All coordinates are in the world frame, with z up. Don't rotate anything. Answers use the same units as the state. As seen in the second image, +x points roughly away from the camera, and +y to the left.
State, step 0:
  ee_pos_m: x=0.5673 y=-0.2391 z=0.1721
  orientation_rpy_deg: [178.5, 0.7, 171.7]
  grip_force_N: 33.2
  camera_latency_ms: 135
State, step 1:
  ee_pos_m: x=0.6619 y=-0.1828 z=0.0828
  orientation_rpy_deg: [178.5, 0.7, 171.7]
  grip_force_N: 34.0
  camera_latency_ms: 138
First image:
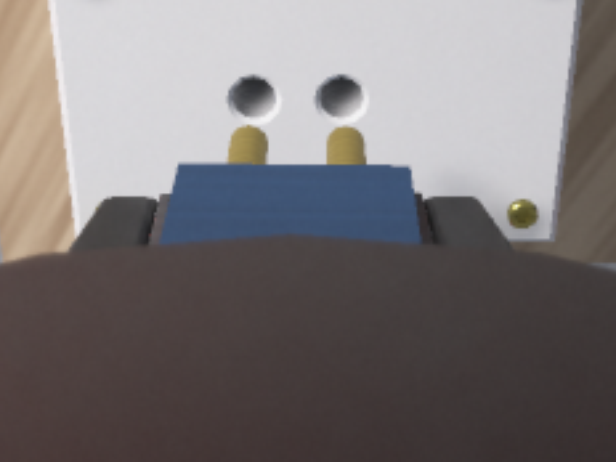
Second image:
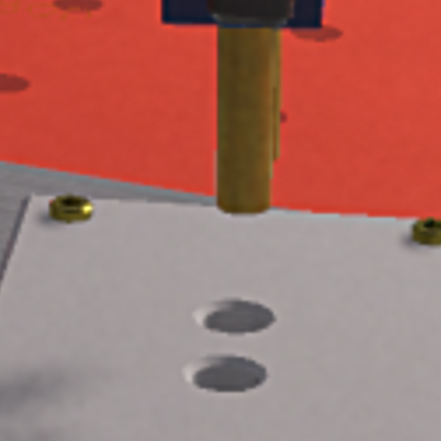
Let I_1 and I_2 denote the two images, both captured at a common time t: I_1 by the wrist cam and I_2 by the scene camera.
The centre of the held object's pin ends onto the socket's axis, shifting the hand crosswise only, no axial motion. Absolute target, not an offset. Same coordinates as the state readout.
x=0.6620 y=-0.1818 z=0.0828
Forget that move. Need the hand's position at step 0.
x=0.5673 y=-0.2391 z=0.1721
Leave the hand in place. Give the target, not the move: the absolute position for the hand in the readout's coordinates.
x=0.6619 y=-0.1828 z=0.0828
